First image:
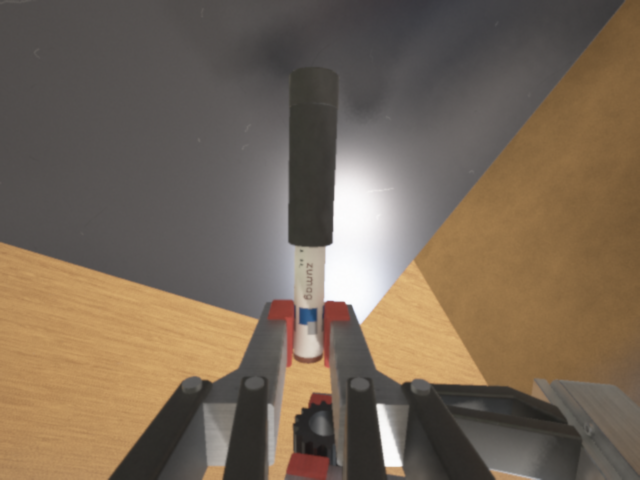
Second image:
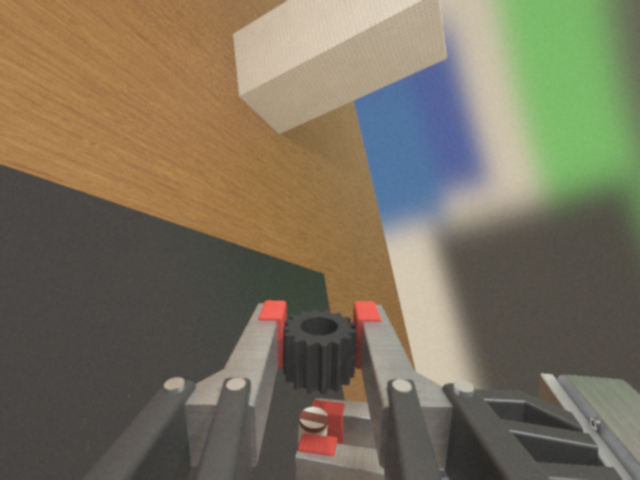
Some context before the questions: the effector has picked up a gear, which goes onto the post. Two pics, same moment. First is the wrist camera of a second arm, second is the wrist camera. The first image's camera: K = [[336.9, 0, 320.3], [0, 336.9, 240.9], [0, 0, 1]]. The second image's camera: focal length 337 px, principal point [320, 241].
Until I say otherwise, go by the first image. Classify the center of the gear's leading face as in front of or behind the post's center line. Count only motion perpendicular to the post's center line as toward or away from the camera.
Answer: In front

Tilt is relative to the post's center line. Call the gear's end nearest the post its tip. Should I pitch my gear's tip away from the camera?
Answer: Yes.

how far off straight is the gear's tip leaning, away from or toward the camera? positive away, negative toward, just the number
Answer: -3°
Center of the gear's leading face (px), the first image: [325, 422]
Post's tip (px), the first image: [308, 356]
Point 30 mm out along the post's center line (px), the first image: [306, 423]
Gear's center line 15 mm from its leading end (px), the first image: [326, 453]
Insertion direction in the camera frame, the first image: [0.03, -0.99, -0.15]
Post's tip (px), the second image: [313, 417]
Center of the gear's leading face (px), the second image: [318, 370]
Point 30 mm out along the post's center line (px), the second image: [318, 354]
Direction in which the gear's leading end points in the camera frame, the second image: [-0.01, 0.97, 0.25]
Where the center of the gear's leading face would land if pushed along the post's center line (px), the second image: [314, 432]
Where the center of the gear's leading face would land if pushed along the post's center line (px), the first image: [327, 358]
